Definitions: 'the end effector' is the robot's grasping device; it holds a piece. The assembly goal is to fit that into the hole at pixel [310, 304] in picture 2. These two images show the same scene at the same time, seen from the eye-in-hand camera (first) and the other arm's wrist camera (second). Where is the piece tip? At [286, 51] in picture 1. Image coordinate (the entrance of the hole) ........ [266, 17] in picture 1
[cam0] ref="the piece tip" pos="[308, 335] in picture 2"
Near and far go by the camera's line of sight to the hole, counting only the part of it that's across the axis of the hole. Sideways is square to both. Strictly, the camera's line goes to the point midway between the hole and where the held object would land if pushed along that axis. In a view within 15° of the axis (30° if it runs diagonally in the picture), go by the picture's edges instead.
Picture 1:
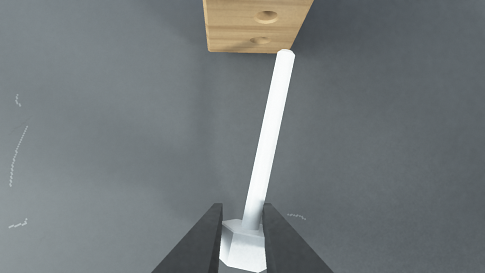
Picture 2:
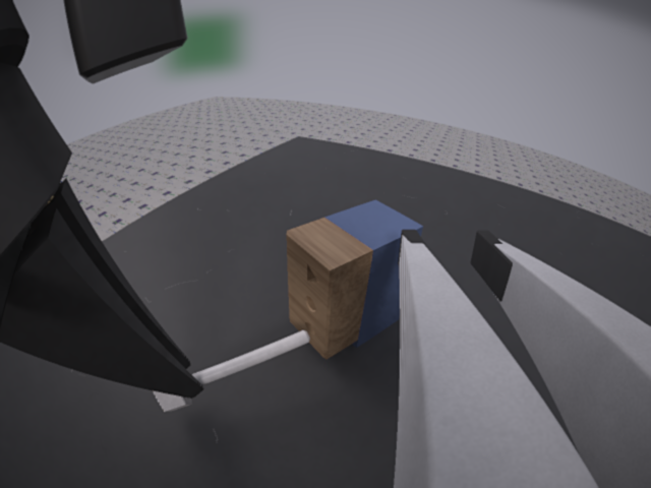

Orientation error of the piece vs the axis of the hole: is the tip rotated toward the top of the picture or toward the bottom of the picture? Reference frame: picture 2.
Down

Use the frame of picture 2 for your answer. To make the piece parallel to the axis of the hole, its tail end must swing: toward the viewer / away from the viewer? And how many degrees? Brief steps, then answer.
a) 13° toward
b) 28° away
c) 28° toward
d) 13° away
If it were straight, the piece would be seen about 68° from end-on
It's seen about 81° from end-on
Its tail end leans 81 - 68 = 13° away from the viewer, so its tip points toward the viewer
So: a
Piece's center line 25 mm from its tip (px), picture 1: [272, 119]
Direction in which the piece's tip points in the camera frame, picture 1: [0.21, -0.98, 0.02]
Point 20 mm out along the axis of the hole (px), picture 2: [274, 321]
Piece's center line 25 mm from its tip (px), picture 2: [258, 355]
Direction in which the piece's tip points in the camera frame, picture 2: [0.89, -0.33, 0.31]
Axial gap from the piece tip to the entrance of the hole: 7.4 mm
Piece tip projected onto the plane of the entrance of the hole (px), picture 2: [320, 328]
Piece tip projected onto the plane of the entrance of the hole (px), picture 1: [286, 31]

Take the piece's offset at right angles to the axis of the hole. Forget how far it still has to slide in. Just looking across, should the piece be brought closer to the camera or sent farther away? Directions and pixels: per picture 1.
closer
